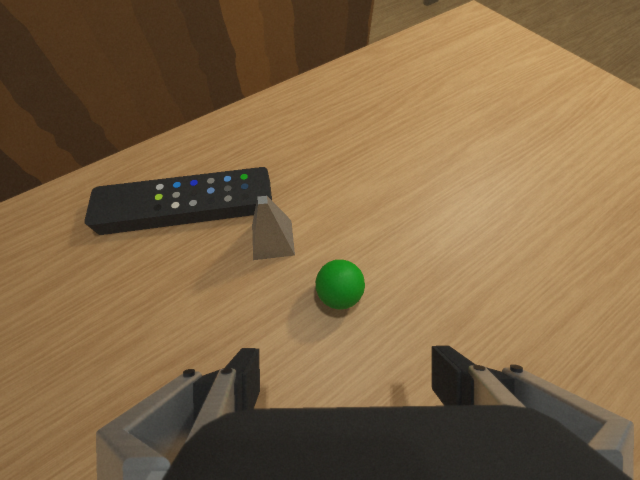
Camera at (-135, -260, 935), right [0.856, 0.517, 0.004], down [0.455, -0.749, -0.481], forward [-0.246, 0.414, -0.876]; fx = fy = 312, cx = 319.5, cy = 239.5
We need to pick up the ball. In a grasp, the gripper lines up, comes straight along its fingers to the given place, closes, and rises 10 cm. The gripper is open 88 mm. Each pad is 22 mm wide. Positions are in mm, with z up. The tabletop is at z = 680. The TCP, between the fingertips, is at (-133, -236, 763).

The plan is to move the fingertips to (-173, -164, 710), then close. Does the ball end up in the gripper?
Yes

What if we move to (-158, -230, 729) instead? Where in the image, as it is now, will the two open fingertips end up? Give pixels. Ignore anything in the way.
(243, 344) and (382, 343)

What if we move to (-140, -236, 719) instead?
(263, 372) and (400, 370)

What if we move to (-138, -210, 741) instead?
(284, 329) and (427, 328)

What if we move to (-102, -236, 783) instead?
(311, 404) and (514, 401)

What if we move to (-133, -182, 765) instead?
(315, 282) and (466, 281)

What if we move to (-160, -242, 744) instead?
(222, 355) and (373, 353)

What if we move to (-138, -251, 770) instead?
(231, 389) and (415, 387)
